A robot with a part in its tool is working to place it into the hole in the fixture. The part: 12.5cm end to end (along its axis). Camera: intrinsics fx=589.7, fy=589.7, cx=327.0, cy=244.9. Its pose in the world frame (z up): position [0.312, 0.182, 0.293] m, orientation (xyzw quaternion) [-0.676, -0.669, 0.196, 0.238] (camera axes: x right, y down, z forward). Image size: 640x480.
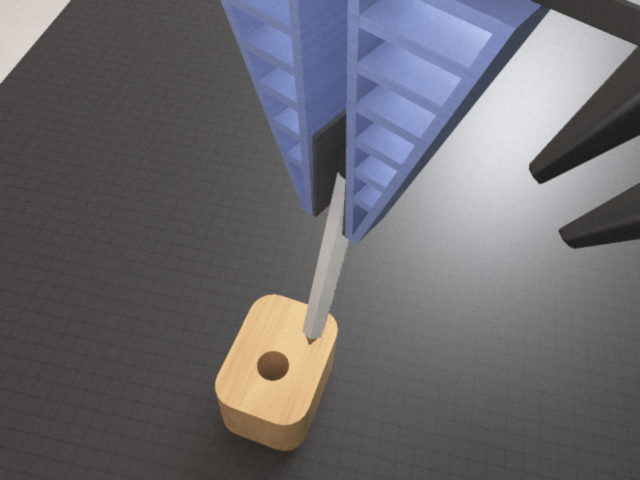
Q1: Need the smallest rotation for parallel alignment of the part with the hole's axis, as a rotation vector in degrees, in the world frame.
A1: [5, 1, 0]
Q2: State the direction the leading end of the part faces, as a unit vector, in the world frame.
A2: [0.02, -0.09, -1.00]
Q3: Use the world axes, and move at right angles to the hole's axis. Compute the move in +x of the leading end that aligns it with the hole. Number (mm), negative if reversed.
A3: 5.6
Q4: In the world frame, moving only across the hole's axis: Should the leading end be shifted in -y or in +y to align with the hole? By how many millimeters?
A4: -y, 16.8 mm
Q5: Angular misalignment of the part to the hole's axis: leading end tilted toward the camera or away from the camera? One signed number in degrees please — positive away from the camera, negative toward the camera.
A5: -1
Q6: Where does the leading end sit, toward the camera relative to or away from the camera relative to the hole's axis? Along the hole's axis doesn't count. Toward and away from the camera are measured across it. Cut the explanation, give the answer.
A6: Away
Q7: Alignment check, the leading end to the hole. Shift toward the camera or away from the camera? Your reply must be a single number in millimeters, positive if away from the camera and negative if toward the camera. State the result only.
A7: -5.6
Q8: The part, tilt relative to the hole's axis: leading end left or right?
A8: Left
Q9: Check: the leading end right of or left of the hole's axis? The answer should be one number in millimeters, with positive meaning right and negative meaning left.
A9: 16.8
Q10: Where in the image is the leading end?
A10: (309, 344)
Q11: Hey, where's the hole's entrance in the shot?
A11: (273, 365)
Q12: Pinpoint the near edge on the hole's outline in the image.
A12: (272, 380)
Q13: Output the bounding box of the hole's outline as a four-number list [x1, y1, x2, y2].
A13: [256, 350, 289, 380]
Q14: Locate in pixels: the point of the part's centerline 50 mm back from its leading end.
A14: (324, 284)
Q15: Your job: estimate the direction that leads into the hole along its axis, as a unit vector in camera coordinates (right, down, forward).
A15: [-0.05, 0.58, 0.81]
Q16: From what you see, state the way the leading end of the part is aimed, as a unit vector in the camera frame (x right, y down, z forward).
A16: [-0.14, 0.60, 0.79]
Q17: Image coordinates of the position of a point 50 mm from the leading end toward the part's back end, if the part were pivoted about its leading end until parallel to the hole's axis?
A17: (313, 286)
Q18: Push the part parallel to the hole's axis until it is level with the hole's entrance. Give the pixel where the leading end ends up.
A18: (309, 354)
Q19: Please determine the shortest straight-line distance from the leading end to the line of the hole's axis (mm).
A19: 17.7 mm
